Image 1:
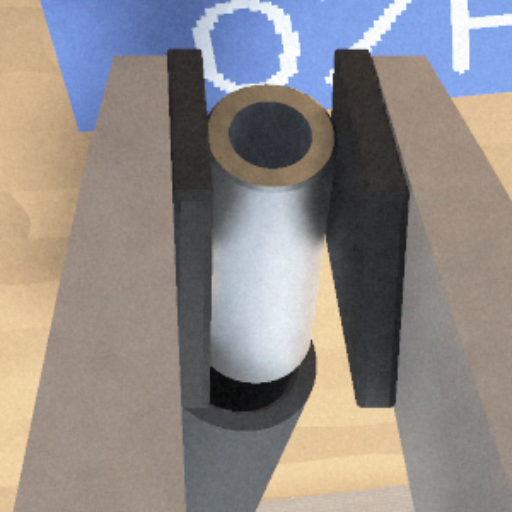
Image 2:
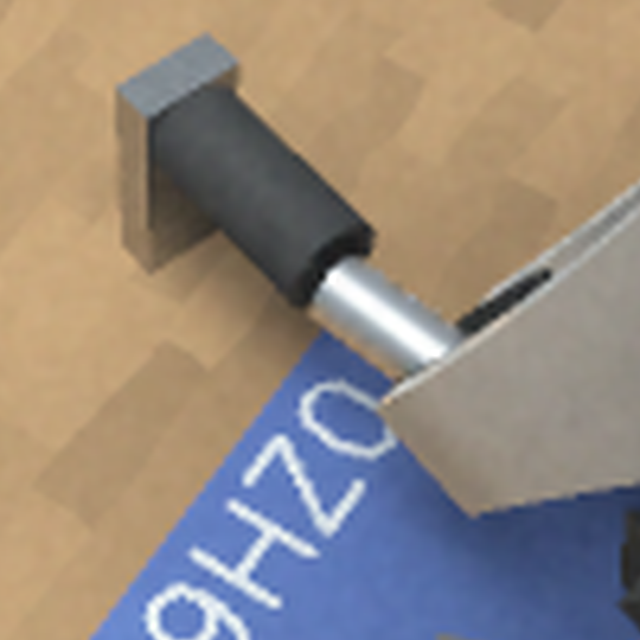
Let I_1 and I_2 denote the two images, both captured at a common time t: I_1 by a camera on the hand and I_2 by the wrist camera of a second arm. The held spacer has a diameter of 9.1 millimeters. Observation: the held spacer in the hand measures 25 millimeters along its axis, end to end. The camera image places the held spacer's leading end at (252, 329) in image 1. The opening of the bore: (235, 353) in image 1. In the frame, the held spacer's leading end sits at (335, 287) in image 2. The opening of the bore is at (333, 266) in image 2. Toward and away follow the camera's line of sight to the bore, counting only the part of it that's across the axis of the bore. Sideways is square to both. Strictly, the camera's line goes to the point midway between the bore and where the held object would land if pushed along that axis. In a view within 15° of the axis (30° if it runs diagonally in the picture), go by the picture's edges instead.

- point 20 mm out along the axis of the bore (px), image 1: (292, 207)
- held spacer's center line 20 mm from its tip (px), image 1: (266, 177)
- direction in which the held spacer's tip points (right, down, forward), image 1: [0.00, 0.70, 0.71]
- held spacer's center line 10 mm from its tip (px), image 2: (403, 337)
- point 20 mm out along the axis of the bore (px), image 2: (452, 385)
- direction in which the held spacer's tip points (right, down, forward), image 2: [-0.72, -0.56, 0.40]
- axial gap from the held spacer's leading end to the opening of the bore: 1.7 mm
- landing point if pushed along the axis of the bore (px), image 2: (325, 277)
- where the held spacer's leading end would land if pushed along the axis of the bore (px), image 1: (248, 341)
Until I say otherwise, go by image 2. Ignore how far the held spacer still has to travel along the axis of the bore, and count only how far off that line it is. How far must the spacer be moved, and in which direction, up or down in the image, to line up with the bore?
1.5 mm up
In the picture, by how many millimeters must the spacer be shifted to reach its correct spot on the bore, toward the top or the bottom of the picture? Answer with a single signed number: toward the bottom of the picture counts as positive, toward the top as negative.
-1.5 mm
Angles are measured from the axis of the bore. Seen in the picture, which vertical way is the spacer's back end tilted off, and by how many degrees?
Up, 8°
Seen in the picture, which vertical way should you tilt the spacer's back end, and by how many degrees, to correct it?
Down, 8°
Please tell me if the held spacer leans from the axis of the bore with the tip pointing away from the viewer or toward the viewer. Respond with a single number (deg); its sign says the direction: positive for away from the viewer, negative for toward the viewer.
-4
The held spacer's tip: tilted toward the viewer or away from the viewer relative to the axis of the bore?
toward
